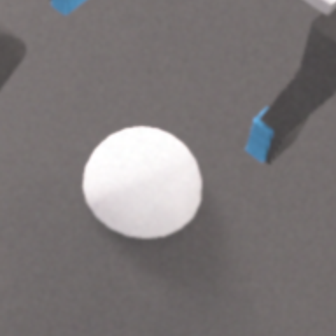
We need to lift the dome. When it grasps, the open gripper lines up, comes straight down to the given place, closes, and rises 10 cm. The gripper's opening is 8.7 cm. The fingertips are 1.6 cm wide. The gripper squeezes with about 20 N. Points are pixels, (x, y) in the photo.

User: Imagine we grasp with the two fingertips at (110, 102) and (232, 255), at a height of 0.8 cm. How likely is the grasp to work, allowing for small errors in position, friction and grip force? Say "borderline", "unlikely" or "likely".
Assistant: likely
